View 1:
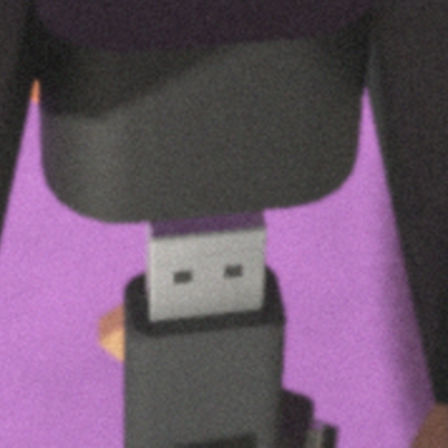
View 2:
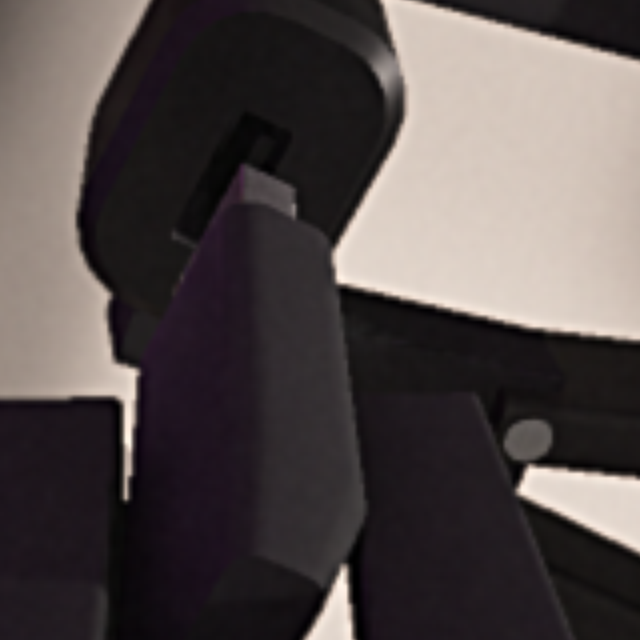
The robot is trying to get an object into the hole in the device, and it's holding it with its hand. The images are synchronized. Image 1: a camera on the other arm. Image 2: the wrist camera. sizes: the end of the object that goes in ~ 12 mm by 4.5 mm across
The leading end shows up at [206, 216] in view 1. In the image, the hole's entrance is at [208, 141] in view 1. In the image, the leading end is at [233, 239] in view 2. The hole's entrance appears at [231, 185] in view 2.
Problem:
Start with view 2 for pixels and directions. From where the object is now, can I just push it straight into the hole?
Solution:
Yes. It's lined up and straight, so slide it straight in.
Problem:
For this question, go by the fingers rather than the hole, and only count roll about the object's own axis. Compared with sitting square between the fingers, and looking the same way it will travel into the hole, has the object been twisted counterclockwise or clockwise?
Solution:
clockwise
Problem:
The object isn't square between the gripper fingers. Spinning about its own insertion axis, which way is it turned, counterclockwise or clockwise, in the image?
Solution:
clockwise
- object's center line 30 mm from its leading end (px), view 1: [200, 409]
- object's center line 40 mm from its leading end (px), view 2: [237, 534]
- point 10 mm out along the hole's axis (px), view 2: [233, 237]
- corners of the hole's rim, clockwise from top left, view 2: [238, 107], [295, 134], [225, 262], [168, 236]
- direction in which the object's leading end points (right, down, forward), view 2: [0.01, -0.30, 0.95]
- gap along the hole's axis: 10 mm
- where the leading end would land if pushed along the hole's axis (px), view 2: [231, 185]
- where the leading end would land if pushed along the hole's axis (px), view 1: [208, 141]
